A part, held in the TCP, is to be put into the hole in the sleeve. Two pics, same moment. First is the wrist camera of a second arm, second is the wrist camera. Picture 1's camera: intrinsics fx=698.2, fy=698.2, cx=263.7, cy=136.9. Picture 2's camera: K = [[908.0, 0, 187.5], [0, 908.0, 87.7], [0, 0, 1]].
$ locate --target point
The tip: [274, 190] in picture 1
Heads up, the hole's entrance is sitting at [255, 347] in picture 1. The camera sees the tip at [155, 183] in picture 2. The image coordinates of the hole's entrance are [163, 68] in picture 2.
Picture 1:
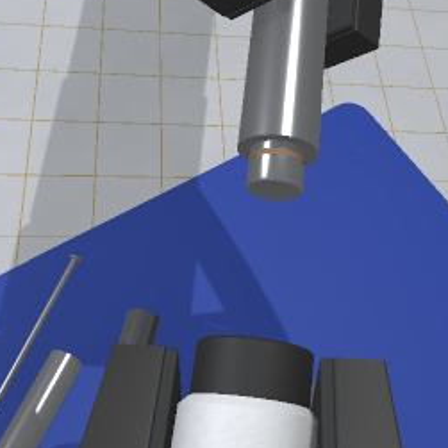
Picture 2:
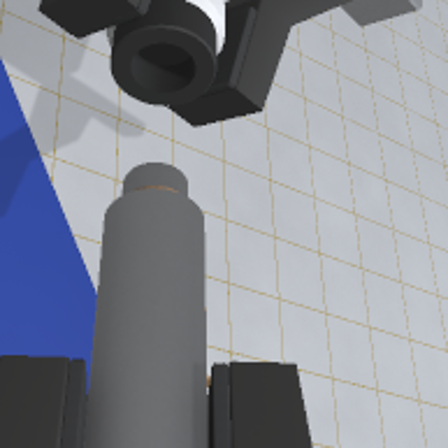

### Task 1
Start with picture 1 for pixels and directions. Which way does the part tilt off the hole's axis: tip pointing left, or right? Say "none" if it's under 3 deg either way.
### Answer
none
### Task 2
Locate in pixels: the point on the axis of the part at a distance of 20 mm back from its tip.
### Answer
[282, 94]
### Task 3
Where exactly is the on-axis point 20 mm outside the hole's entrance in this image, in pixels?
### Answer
[269, 231]
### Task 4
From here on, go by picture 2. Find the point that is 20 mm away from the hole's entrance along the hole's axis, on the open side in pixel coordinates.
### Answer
[158, 148]
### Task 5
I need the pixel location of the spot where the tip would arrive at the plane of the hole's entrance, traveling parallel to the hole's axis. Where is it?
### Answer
[163, 68]
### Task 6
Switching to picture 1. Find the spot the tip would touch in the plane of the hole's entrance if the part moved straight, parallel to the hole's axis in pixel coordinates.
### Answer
[256, 347]
